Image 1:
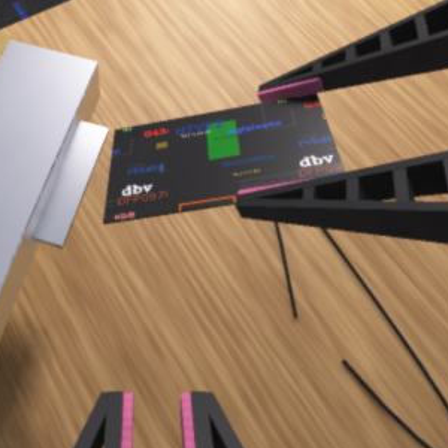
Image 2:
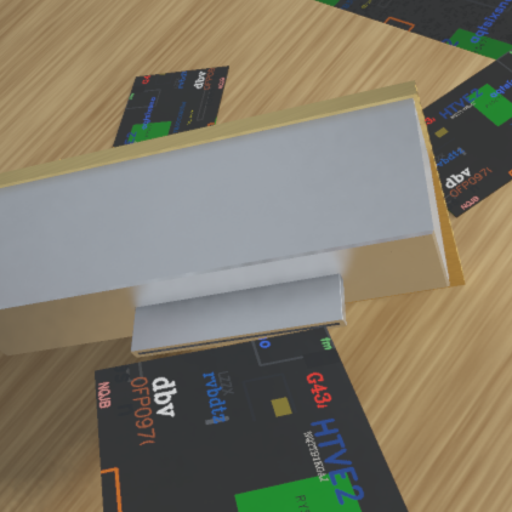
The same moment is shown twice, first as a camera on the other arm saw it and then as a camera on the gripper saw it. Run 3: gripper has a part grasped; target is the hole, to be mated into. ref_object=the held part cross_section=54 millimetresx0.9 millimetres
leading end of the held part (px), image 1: (109, 172)
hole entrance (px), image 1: (86, 185)
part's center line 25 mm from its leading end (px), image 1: (170, 162)
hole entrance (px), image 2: (235, 339)
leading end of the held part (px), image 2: (213, 348)
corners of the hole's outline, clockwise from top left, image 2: (140, 352), (334, 323), (336, 325), (142, 354)
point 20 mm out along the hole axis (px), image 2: (233, 416)
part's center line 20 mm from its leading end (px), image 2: (229, 413)
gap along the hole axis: 10.1 mm
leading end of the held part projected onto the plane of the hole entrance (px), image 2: (214, 309)
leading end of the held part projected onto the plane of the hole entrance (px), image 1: (85, 165)
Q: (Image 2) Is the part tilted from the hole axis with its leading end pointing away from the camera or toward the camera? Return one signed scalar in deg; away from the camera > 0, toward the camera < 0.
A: 22
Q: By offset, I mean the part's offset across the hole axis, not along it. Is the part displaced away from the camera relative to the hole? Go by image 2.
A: No
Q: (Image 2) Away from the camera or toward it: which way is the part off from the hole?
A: toward
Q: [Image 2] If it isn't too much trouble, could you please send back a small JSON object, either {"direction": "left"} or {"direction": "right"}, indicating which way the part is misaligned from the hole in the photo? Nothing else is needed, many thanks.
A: {"direction": "left"}
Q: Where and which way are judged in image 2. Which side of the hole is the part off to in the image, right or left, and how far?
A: Left, 5.3 mm
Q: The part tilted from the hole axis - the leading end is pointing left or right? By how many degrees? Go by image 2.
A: 12° left
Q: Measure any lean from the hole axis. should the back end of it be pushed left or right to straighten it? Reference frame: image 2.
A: left
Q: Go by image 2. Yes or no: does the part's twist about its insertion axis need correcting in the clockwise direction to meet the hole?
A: No
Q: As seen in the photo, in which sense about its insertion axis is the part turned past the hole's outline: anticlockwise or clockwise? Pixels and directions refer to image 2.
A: clockwise
